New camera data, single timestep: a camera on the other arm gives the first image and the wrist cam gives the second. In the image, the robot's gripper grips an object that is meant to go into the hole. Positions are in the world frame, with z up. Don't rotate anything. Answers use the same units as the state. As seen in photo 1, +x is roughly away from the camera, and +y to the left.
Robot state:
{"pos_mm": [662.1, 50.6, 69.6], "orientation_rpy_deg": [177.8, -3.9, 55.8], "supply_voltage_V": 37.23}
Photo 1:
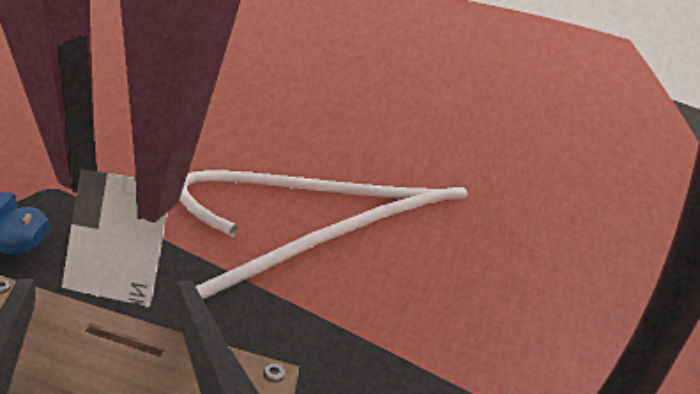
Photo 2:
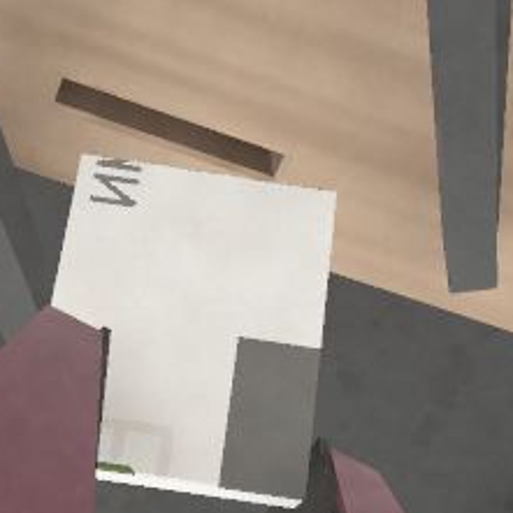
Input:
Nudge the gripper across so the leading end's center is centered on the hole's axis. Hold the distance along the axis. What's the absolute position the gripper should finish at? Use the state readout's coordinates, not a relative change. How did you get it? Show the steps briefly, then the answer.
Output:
Now at [662.1, 50.6, 69.6]
Move by [1.8, -3.2, 0.0]
x: 662.1 + 1.8 = 663.9
y: 50.6 - 3.2 = 47.4
z: 69.6 + 0.0 = 69.6
So: [663.9, 47.4, 69.6]
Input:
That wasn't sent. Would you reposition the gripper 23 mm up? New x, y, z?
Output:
[662.1, 50.6, 92.6]
